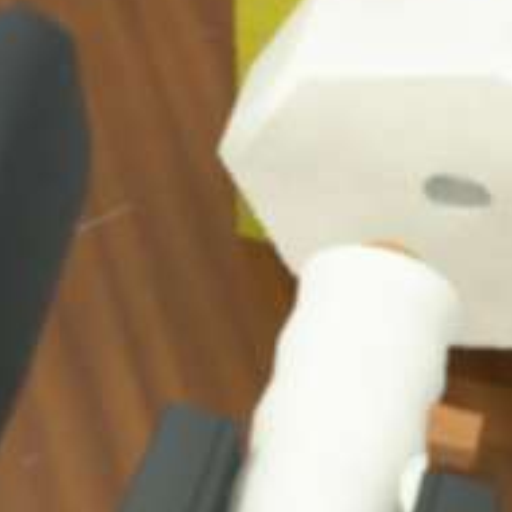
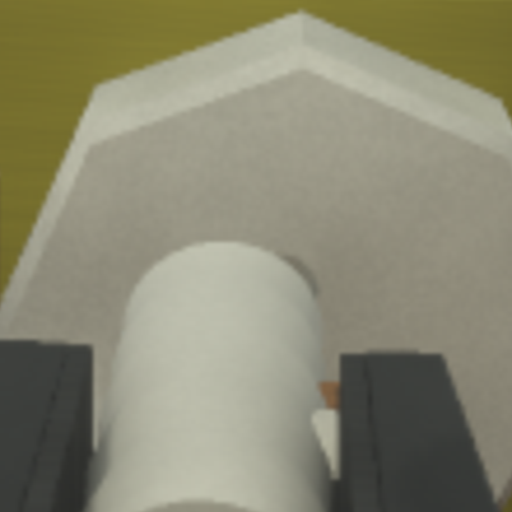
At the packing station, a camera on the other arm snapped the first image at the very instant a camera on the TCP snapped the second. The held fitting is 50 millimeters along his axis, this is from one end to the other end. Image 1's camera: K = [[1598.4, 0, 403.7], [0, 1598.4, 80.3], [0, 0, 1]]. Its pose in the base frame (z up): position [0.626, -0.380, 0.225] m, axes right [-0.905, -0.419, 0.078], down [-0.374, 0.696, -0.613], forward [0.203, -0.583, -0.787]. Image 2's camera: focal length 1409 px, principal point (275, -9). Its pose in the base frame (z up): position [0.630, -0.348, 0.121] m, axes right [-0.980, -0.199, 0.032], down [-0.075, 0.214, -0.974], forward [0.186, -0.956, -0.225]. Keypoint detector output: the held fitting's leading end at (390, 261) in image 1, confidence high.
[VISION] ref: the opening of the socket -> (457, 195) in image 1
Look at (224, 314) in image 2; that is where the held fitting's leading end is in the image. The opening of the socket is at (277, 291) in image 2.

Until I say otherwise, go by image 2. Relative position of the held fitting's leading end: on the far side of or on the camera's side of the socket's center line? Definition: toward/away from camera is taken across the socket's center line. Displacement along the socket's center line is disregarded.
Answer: Camera's side

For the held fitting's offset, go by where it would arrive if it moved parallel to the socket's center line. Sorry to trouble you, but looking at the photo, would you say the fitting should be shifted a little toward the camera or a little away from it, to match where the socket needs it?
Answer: away

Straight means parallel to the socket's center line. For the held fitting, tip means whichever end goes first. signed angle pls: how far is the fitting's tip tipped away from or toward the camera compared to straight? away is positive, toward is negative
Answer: +2°

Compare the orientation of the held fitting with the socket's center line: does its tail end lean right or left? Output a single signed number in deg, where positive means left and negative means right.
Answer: 0

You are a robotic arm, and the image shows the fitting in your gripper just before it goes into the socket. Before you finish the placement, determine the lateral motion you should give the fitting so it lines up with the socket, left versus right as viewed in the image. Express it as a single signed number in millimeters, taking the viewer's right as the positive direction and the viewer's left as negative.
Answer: +5.7 mm

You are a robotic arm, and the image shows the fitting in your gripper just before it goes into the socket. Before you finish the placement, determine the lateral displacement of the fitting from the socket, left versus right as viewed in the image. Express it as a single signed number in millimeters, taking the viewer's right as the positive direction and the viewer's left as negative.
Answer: -5.7 mm

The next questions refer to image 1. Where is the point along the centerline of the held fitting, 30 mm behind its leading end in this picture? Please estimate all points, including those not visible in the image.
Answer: (328, 479)

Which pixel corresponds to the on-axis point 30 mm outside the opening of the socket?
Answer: (404, 395)

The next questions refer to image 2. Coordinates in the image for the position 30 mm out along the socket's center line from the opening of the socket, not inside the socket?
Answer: (278, 429)

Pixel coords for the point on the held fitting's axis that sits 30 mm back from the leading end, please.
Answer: (212, 468)

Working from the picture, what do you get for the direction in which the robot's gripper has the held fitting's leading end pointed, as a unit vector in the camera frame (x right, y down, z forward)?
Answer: [0.00, -0.20, 0.98]

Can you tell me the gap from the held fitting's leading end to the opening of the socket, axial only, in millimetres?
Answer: 14.8 mm

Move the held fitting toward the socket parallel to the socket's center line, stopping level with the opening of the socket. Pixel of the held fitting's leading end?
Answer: (229, 256)

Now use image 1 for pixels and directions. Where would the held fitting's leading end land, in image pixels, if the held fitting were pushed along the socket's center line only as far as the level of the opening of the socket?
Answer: (417, 167)

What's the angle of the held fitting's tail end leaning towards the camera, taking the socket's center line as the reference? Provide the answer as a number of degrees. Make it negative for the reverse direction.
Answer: +2

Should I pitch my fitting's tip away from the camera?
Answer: No.
